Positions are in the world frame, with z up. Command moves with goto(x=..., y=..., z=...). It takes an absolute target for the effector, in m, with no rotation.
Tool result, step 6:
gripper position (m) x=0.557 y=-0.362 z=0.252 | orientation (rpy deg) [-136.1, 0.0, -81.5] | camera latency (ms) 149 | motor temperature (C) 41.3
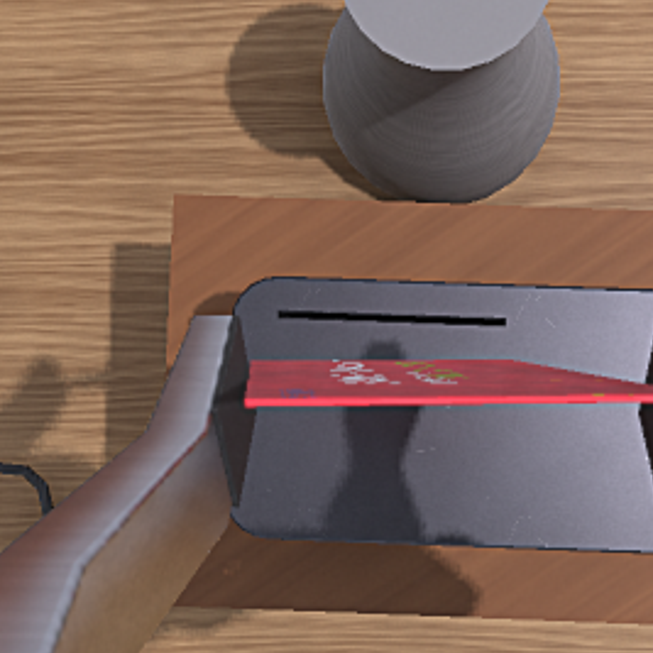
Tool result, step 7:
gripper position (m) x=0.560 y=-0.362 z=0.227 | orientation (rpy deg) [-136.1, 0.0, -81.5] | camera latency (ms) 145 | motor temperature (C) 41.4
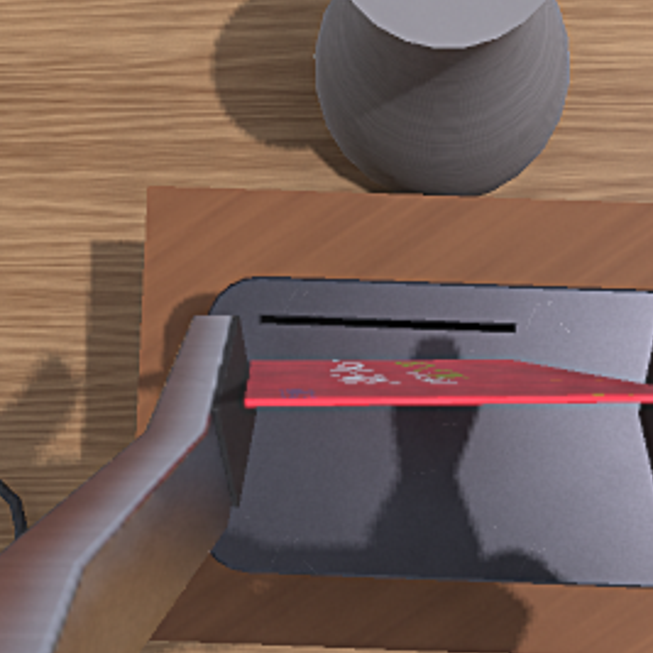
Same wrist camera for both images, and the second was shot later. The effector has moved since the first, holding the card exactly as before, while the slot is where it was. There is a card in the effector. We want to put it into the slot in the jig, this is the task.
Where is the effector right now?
x=0.560 y=-0.362 z=0.227

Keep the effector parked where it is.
goto(x=0.560, y=-0.362, z=0.227)

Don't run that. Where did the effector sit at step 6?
x=0.557 y=-0.362 z=0.252
